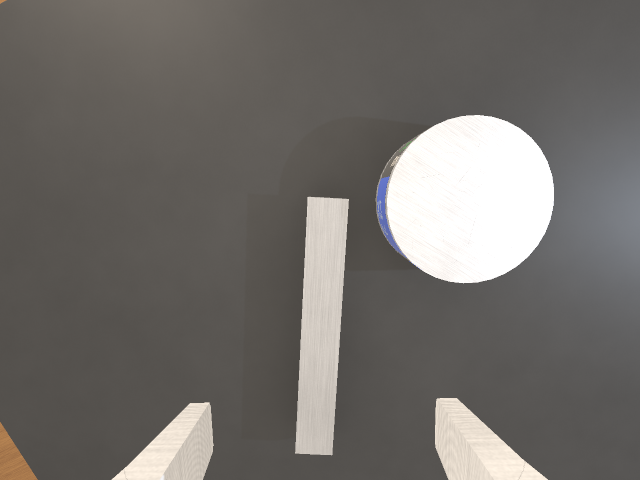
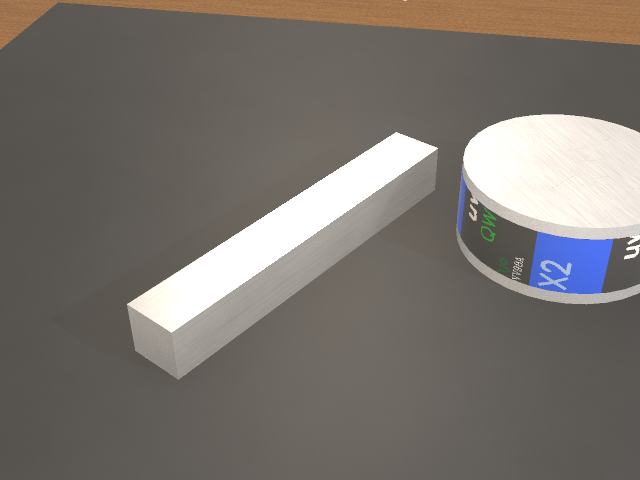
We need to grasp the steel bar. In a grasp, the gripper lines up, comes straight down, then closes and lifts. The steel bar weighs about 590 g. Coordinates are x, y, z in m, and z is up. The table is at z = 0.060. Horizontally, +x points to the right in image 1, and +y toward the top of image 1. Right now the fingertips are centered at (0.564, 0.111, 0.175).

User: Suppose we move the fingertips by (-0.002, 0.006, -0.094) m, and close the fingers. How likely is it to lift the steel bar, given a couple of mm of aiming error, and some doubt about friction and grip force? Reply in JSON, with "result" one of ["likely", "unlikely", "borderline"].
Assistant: {"result": "borderline"}

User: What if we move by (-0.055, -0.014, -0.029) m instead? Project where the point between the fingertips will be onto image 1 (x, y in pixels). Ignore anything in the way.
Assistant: (180, 407)

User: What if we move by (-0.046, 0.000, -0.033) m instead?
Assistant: (205, 368)
